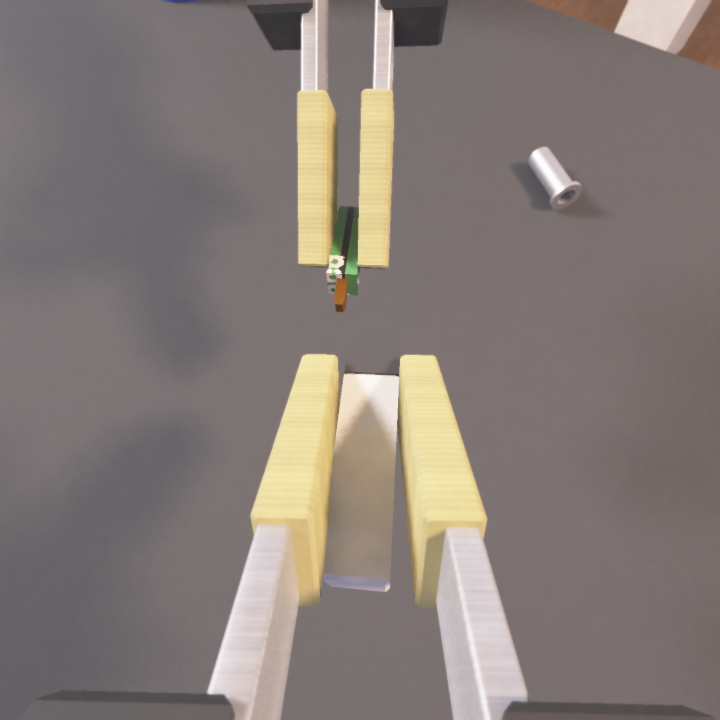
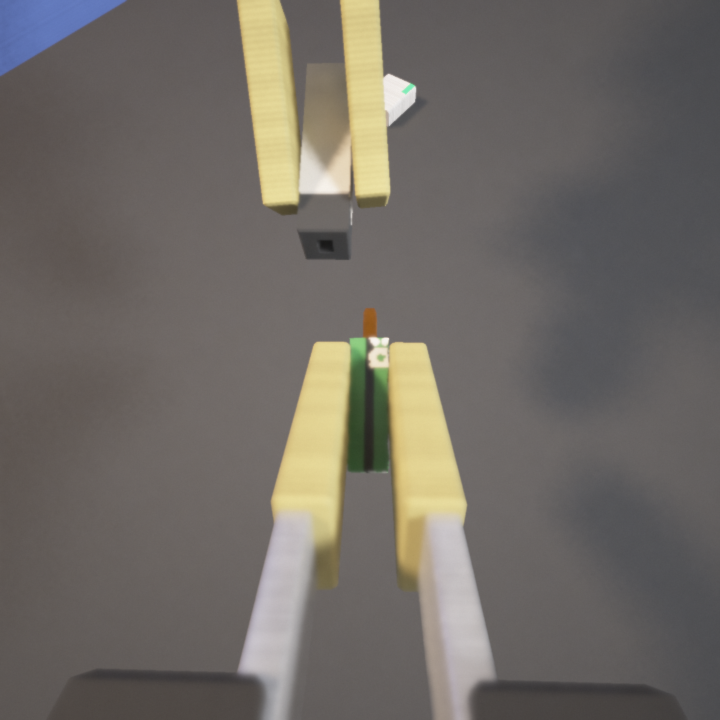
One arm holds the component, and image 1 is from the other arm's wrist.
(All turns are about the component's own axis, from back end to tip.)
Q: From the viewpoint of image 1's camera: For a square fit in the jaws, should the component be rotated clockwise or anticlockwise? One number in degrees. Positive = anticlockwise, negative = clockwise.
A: 3
